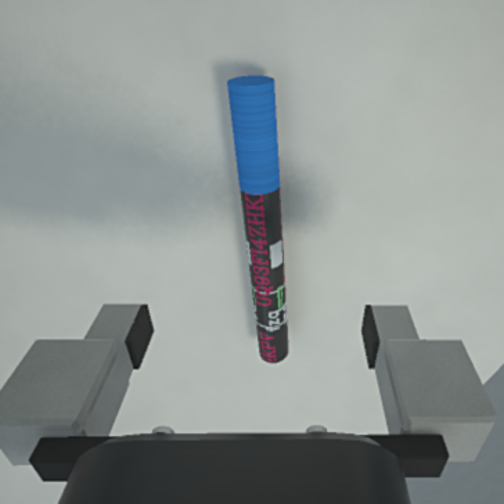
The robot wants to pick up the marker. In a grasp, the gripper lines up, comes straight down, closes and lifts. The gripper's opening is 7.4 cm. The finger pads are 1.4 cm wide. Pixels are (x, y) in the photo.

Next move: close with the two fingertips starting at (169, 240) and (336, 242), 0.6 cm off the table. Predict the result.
It's held firmly, and lifts cleanly.
